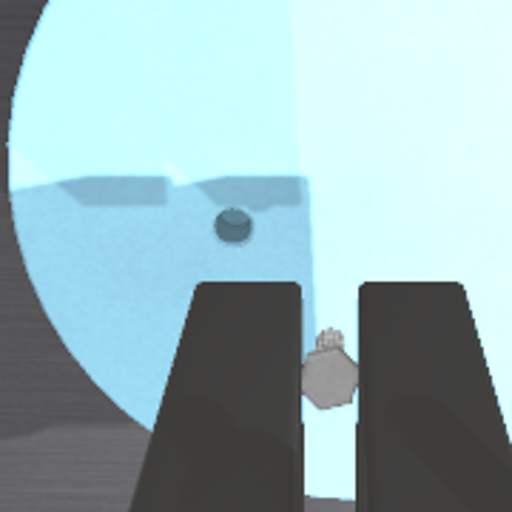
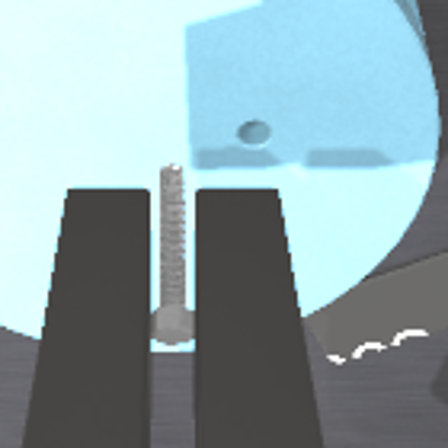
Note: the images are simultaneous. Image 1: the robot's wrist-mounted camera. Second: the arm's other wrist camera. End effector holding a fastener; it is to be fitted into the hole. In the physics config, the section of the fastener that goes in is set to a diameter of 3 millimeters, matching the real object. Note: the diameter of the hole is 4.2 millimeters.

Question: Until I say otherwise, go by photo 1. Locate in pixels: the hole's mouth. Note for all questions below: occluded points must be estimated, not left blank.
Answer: x=232, y=227
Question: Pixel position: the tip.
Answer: x=330, y=341
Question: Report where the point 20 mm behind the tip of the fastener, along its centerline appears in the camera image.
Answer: x=329, y=377
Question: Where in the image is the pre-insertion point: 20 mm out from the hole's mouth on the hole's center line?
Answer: x=216, y=305
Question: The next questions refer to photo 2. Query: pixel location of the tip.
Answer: x=172, y=169
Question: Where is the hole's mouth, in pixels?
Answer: x=254, y=135
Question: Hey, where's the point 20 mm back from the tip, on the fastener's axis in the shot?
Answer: x=173, y=324
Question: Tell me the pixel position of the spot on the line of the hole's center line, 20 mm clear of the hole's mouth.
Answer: x=262, y=243
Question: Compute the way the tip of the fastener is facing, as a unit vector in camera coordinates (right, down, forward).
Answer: [-0.01, -0.89, 0.46]
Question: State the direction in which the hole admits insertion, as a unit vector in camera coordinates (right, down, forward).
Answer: [0.00, -0.70, 0.71]
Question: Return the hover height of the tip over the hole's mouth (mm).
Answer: 14.4 mm
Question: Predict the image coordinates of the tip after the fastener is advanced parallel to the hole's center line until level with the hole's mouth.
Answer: x=172, y=94
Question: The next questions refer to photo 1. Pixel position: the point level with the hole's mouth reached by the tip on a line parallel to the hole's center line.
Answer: x=330, y=283
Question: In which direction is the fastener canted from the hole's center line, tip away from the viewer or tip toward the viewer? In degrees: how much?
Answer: away, 18°
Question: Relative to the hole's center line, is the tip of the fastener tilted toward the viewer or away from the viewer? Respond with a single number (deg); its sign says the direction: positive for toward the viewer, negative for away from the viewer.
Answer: -18
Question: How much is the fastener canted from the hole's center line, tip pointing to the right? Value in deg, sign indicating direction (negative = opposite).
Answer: 2
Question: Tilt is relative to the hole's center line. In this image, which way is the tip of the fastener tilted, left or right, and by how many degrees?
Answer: Right, 2 degrees
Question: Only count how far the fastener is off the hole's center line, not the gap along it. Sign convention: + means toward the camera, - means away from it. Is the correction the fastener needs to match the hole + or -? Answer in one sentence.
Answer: The correction is +.
